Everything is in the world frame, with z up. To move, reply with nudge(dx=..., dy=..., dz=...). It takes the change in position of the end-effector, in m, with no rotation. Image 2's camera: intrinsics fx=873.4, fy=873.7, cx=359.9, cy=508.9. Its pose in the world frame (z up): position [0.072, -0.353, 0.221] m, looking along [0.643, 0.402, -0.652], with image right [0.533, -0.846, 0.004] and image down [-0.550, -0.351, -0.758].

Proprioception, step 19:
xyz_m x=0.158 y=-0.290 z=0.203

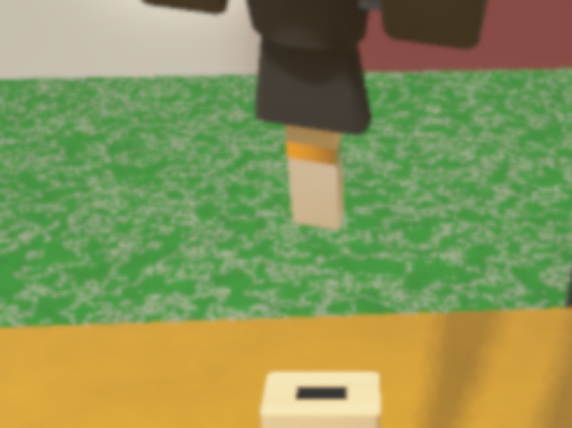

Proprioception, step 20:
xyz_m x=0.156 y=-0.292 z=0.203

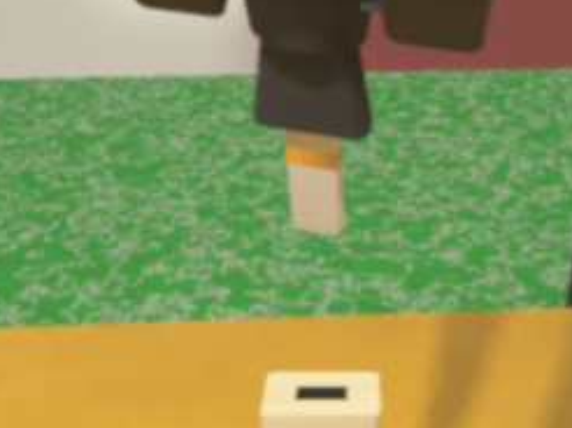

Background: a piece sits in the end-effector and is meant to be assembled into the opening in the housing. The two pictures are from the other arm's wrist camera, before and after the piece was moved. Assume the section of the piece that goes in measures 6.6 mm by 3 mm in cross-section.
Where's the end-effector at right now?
x=0.156 y=-0.292 z=0.203
